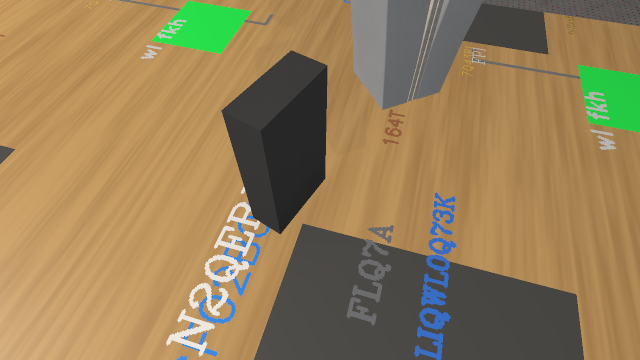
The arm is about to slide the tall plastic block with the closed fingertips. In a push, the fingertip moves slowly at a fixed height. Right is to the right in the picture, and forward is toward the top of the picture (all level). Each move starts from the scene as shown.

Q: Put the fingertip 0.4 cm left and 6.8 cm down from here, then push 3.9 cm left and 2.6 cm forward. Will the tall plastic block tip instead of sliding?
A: Yes.

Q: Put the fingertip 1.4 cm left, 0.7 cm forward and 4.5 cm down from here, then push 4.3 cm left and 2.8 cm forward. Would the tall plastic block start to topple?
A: Yes

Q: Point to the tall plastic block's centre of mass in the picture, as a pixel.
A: [285, 152]
